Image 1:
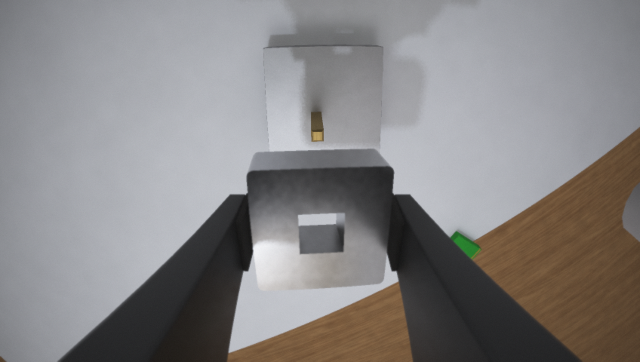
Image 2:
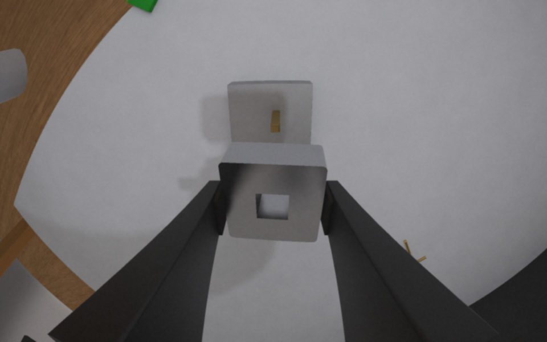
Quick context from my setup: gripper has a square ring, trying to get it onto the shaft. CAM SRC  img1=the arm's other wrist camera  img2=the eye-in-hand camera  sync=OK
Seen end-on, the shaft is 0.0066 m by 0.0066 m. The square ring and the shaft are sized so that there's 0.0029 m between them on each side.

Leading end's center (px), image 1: [316, 207]
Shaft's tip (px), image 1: [317, 136]
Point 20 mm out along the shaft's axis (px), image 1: [318, 149]
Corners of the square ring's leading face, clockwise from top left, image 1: [252, 151], [378, 148], [371, 254], [261, 259]
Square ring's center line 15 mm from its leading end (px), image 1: [321, 231]
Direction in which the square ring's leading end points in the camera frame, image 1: [-0.09, -0.36, 0.93]
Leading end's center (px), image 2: [275, 182]
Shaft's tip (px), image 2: [275, 128]
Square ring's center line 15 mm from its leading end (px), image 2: [272, 204]
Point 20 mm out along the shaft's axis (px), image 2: [274, 138]
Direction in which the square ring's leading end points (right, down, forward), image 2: [0.09, -0.53, 0.84]
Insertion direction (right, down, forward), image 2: [0.03, -0.47, 0.88]
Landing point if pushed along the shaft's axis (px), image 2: [277, 128]
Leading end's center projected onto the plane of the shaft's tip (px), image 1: [314, 136]
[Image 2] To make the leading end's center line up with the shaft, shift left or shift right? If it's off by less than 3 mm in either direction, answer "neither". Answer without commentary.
neither
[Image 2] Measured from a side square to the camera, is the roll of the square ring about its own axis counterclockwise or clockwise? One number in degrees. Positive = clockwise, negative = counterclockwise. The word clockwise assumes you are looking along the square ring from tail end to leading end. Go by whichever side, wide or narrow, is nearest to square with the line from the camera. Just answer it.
-7
